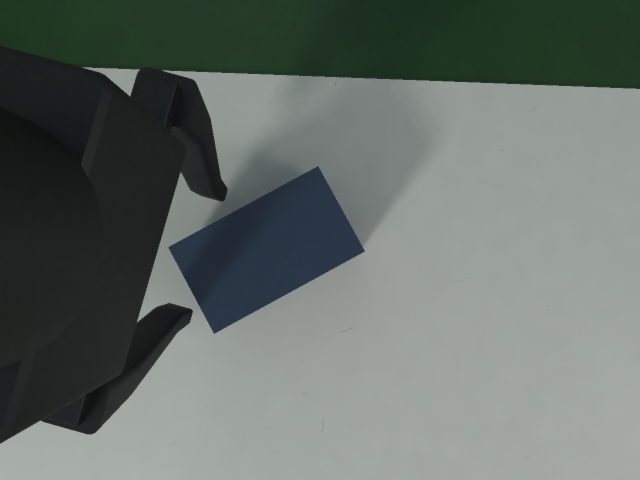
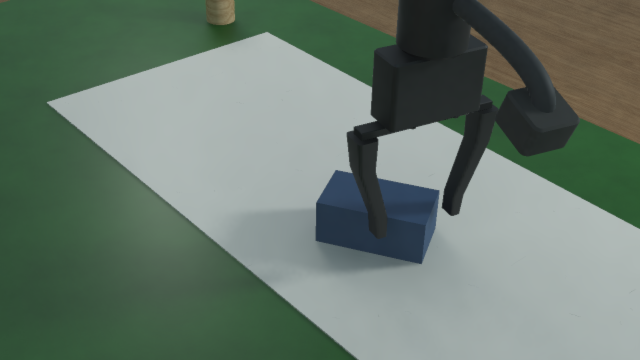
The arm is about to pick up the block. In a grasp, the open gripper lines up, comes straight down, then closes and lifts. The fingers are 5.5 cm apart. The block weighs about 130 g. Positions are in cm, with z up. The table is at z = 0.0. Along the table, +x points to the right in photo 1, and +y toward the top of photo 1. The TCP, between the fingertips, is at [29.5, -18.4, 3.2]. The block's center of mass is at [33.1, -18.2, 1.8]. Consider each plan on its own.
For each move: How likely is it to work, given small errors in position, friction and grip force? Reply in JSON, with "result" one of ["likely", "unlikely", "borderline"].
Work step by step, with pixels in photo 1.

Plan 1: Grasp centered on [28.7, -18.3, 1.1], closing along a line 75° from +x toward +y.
Open fingertips: [177, 301] and [205, 203]
Their height above the table: 1.1 cm
Way in: clear.
The fingers overlap it by 2.5 cm from their tips.
They meet a corner or a slope.
That's too steep for friction to hold.
Answer: {"result": "unlikely"}

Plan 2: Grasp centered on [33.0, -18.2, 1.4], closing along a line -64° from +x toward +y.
Open fingertips: [247, 202] and [291, 295]
Their height above the table: 1.4 cm
Way in: clear.
The fingers overlap it by 2.2 cm from their tips.
Width at the pads: 4.7 cm
Once gripped, the pads press on it head-on.
Weight: about 130 g
Center of mass: [270, 250], 0.1 cm horizontally from the middle of where it's gripped
The pads can hold that.
Answer: {"result": "likely"}

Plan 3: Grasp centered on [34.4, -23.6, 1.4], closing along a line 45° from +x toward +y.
Open fingertips: [258, 388] and [332, 313]
Their height above the table: 1.4 cm
Way in: clear.
Between the pads: nothing. They close 1.6 cm to the side of it.
Answer: {"result": "unlikely"}

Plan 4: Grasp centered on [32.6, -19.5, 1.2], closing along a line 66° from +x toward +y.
Open fingertips: [241, 319] and [283, 226]
Their height above the table: 1.2 cm
Way in: a finger hits the block at [289, 227].
Answer: {"result": "unlikely"}

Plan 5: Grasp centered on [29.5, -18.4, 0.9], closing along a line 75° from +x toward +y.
Open fingertips: [193, 301] and [221, 204]
Their height above the table: 0.9 cm
Way in: clear.
The fingers overlap it by 2.7 cm from their tips.
They meet a corner or a slope.
That's too steep for friction to hold.
Answer: {"result": "unlikely"}

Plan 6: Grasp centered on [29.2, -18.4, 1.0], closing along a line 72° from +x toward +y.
Open fingertips: [185, 301] and [217, 205]
Their height above the table: 1.0 cm
Way in: clear.
The fingers overlap it by 2.5 cm from their tips.
They meet a corner or a slope.
That's too steep for friction to hold.
Answer: {"result": "unlikely"}
